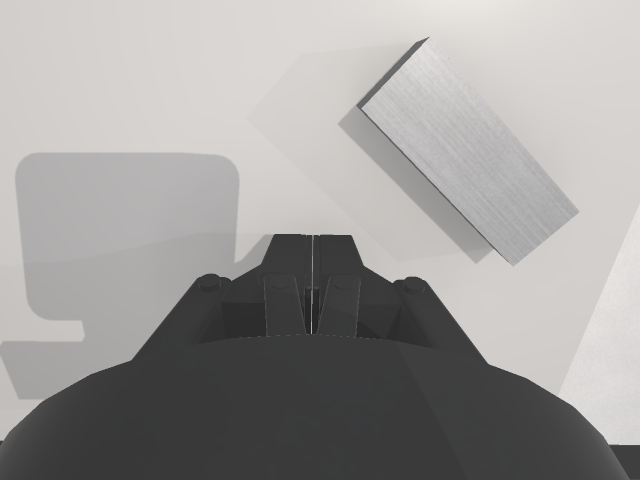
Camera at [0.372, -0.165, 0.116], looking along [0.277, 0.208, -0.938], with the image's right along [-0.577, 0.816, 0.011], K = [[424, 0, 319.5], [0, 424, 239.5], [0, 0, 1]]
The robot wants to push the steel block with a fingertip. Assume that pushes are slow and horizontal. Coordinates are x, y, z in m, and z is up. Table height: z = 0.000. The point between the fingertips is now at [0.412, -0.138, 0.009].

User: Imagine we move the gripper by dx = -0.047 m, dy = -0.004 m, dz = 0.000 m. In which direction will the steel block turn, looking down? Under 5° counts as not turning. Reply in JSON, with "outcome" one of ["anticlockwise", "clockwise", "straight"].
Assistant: {"outcome": "clockwise"}

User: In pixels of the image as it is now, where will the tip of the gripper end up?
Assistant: [410, 113]

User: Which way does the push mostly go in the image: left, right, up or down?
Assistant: up

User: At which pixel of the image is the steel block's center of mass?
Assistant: [465, 157]

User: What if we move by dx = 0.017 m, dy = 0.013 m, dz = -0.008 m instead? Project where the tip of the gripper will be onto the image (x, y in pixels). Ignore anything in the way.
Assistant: [314, 318]

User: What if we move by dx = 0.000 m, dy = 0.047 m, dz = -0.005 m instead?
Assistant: [436, 339]

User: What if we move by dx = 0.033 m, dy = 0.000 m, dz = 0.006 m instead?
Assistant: [245, 363]
